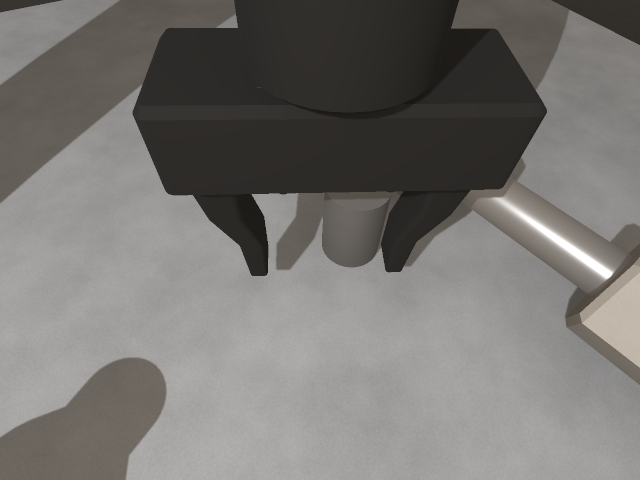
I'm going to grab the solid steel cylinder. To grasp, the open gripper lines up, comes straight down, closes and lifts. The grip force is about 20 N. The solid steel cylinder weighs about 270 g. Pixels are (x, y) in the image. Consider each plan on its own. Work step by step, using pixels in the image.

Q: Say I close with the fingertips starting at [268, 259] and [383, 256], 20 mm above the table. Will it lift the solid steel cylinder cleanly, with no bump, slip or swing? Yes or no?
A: Way in: clear.
The fingers overlap it by 27 mm from their tips.
They only catch its edge, so the first finger pushes it aside.
Answer: No

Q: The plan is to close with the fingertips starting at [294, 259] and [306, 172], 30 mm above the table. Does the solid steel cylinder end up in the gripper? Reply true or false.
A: Way in: clear.
Between the pads: nothing. They close 2 mm to the side of it.
Answer: false

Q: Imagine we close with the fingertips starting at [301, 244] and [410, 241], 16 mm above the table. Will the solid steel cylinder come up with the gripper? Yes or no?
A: Way in: clear.
The fingers overlap it by 31 mm from their tips.
Width at the pads: 29 mm
Once gripped, the pads press on it about 10° from head-on.
Weight: about 270 g
Center of mass: [353, 216], 10 mm horizontally from the middle of where it's gripped
The pads can hold that.
Answer: Yes

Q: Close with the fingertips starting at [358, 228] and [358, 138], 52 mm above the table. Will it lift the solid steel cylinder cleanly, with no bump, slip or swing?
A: Way in: clear.
Between the pads: nothing. They close 5 mm short of it.
Answer: No
